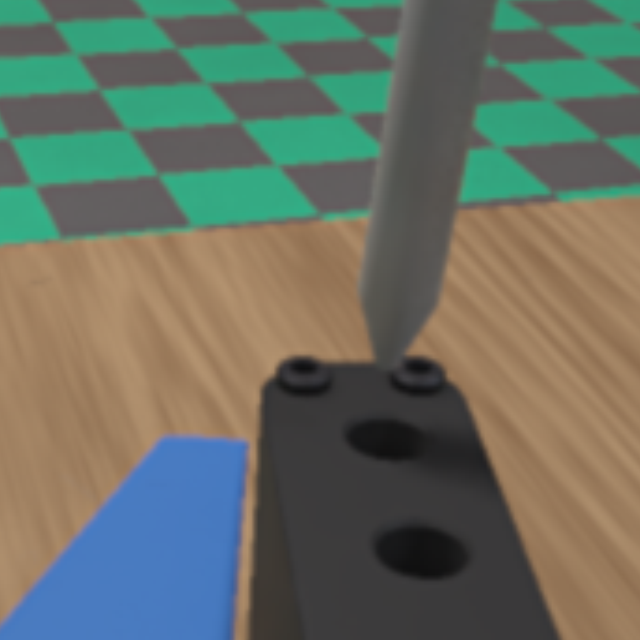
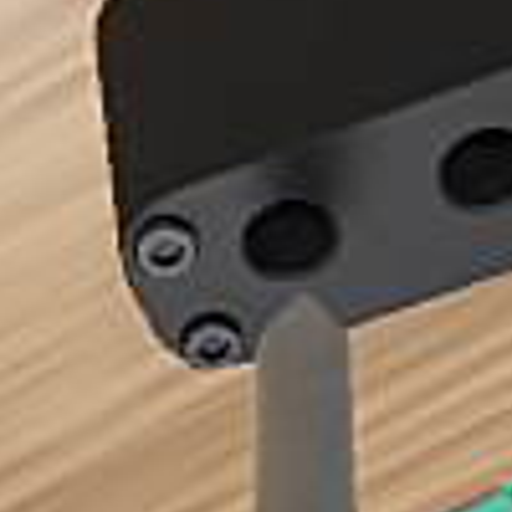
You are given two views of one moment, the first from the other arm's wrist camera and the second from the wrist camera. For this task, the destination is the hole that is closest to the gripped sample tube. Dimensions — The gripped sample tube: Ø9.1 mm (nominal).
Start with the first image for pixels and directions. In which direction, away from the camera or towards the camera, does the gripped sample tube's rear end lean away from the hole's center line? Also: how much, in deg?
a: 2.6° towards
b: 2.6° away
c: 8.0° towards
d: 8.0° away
d

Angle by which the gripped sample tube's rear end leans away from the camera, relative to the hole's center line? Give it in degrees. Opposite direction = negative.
8.0

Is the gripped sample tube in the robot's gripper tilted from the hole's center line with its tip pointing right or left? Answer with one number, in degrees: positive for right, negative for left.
-3.4

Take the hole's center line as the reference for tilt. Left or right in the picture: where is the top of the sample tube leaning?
Right

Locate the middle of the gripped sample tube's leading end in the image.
(385, 367)

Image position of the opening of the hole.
(388, 435)

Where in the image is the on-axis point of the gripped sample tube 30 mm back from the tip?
(435, 85)

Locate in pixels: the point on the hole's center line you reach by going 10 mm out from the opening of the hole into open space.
(398, 357)

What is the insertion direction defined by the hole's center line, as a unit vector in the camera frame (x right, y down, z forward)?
[-0.05, 0.79, 0.61]

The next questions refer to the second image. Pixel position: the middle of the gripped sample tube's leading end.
(303, 301)

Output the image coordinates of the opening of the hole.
(291, 241)

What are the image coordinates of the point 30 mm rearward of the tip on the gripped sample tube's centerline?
(304, 502)

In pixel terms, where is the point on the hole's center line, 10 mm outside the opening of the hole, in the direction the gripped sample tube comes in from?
(305, 300)

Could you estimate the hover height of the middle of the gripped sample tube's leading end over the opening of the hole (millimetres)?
8.6 mm

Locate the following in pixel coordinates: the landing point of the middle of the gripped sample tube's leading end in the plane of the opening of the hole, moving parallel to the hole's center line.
(291, 251)

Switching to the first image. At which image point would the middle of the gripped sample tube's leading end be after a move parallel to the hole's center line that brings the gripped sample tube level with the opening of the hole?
(378, 433)

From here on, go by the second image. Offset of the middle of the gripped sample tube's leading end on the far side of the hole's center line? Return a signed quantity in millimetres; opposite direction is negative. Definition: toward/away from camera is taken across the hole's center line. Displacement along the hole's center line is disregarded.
1.2
